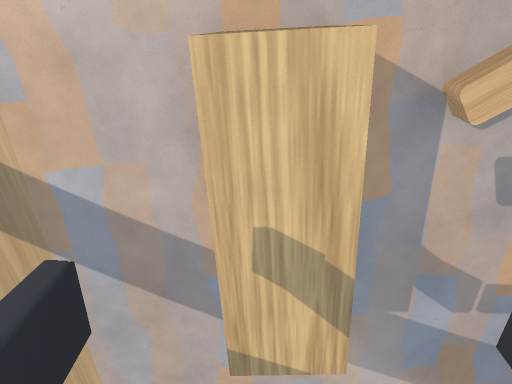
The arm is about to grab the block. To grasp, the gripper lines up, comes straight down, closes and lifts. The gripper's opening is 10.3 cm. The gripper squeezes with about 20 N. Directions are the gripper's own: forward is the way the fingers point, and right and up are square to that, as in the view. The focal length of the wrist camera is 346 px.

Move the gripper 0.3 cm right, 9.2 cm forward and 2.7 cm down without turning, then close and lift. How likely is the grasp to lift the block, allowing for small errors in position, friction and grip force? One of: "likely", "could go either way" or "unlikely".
likely
